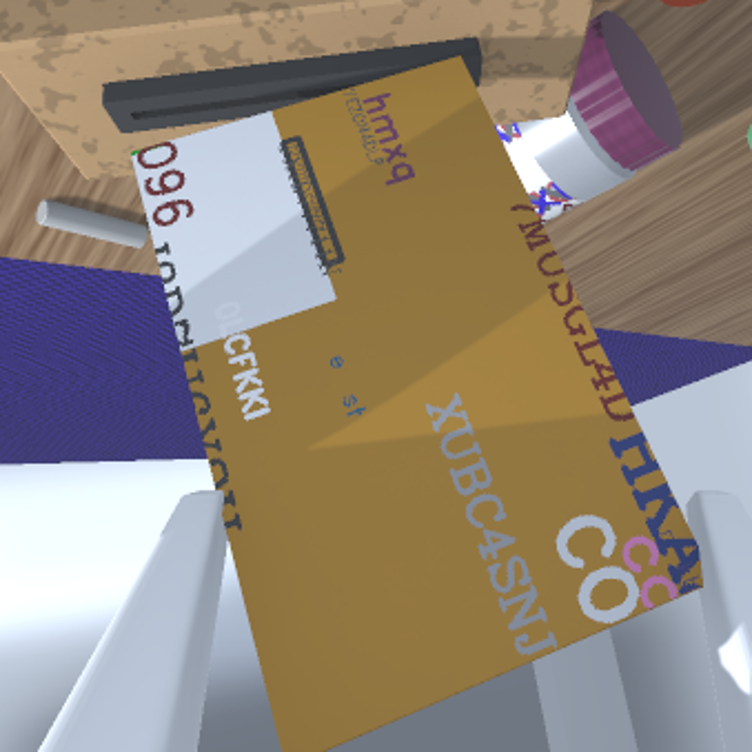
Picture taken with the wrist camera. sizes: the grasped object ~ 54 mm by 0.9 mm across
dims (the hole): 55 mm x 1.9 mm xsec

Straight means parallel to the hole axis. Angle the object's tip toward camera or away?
toward

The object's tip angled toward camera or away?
away

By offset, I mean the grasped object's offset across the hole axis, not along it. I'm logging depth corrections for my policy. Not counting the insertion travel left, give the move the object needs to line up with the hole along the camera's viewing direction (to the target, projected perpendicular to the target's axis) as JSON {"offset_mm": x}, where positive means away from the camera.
{"offset_mm": 5}

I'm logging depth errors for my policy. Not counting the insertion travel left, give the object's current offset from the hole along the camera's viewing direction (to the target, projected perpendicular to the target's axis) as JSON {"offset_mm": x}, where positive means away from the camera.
{"offset_mm": -5}

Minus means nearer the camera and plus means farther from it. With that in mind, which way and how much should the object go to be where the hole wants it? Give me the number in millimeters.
+5 mm

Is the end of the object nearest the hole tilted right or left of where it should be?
left

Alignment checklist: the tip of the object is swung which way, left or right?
left
